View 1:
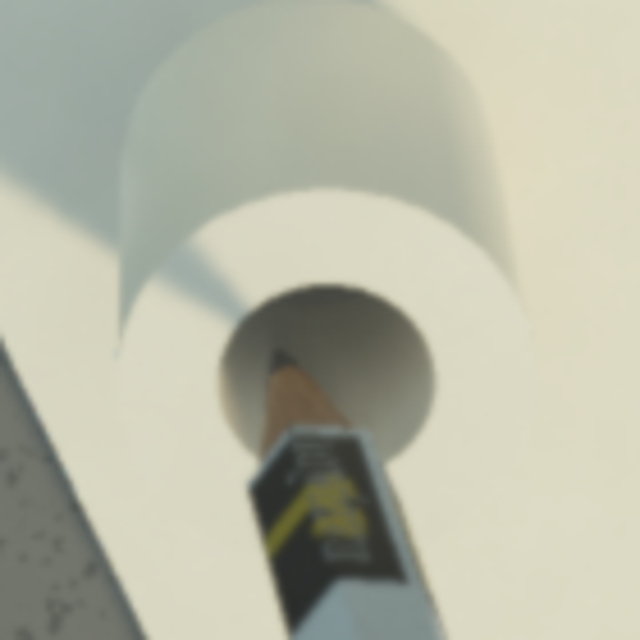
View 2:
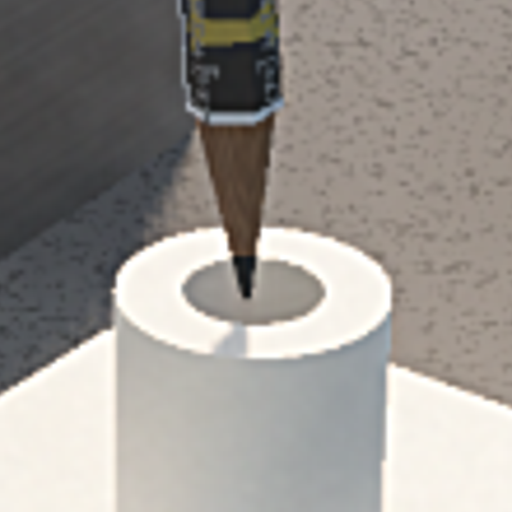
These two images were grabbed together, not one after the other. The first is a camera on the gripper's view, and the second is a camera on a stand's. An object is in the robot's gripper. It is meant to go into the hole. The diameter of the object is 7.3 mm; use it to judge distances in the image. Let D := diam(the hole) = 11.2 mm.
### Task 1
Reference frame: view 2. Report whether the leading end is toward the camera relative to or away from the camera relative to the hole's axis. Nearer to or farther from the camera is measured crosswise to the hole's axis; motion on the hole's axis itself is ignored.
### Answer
Toward
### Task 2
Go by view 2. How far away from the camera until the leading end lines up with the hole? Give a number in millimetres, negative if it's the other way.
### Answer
+3.1
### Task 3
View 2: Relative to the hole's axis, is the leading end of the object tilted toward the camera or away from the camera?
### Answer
Toward
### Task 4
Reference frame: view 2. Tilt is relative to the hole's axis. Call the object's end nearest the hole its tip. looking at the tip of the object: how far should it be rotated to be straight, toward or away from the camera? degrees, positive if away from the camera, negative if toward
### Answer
+4°
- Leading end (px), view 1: [279, 355]
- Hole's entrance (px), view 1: [326, 382]
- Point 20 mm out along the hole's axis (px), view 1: [342, 572]
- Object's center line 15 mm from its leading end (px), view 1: [319, 483]
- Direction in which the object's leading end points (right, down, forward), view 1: [-0.06, -0.29, 0.96]
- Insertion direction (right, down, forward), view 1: [0.04, -0.32, 0.95]
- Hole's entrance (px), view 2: [253, 290]
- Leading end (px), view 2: [246, 297]
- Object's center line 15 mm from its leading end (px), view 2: [235, 114]
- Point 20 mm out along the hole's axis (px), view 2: [259, 54]
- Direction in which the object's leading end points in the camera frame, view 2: [0.05, 0.90, 0.43]
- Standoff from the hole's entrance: 1.1 mm
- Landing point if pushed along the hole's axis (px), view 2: [246, 309]
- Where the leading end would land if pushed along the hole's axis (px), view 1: [279, 346]
